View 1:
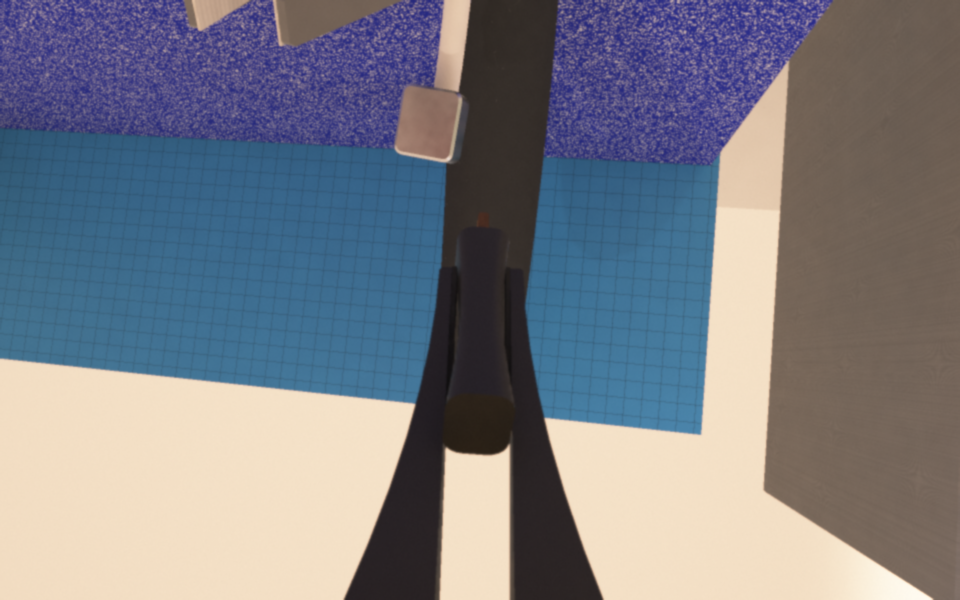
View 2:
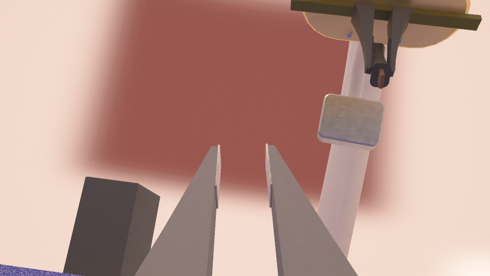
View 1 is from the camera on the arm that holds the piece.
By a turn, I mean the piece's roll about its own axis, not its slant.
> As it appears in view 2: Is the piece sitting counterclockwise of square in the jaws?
Yes
